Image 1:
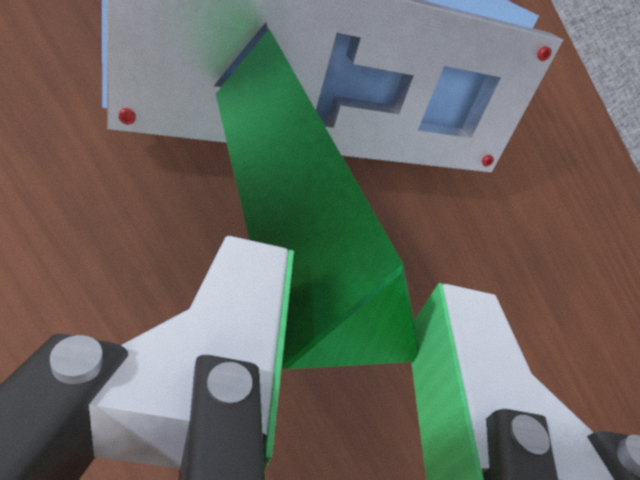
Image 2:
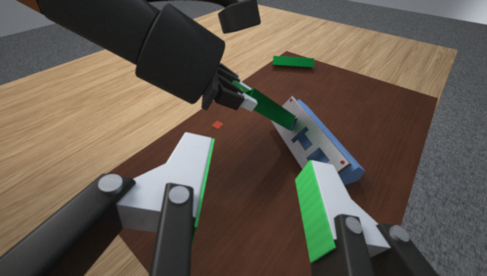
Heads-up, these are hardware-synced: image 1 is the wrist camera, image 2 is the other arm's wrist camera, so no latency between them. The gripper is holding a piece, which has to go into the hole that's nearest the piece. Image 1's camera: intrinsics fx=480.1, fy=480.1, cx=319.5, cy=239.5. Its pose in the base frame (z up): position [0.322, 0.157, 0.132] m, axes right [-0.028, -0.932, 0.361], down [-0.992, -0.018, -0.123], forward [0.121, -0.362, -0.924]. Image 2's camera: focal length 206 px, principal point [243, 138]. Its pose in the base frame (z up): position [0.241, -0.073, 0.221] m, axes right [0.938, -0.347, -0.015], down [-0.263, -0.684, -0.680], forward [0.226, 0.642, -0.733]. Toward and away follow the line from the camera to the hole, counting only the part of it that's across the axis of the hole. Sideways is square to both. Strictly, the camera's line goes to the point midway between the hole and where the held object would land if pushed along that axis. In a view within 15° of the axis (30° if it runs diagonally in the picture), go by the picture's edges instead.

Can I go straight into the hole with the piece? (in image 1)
Yes. It's lined up and straight, so push it straight in.
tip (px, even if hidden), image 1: [259, 76]
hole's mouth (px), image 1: [257, 70]
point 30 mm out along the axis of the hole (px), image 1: [275, 114]
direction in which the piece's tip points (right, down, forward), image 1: [-0.25, -0.63, 0.73]
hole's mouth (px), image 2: [291, 123]
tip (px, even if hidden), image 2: [289, 122]
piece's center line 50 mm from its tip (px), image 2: [269, 110]
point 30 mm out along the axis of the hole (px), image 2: [280, 117]
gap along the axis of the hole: 5.4 mm
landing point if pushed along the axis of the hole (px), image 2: [291, 123]
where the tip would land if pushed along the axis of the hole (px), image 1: [256, 69]
